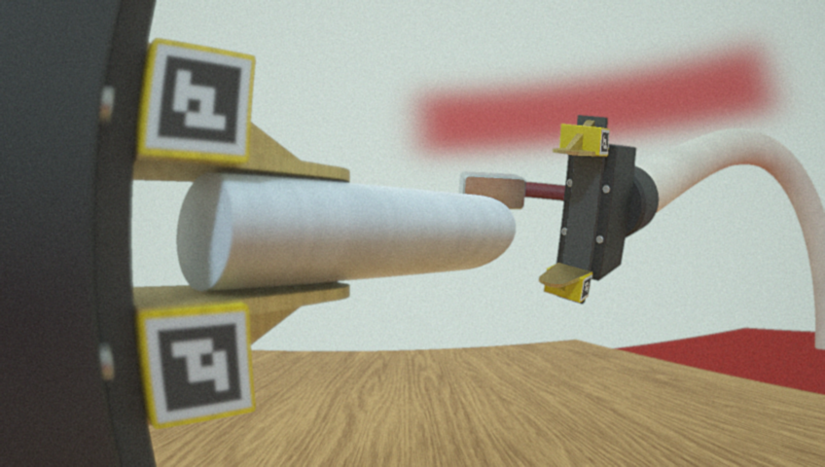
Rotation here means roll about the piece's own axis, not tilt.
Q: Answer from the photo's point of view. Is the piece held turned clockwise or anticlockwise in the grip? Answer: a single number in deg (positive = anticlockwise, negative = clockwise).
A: 6.7

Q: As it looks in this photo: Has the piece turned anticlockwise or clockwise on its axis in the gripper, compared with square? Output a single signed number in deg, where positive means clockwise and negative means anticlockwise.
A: -6.7

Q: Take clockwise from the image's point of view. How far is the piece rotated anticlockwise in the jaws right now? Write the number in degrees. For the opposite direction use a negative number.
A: 6.7

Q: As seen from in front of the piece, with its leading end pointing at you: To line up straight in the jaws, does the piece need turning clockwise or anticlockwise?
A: anticlockwise
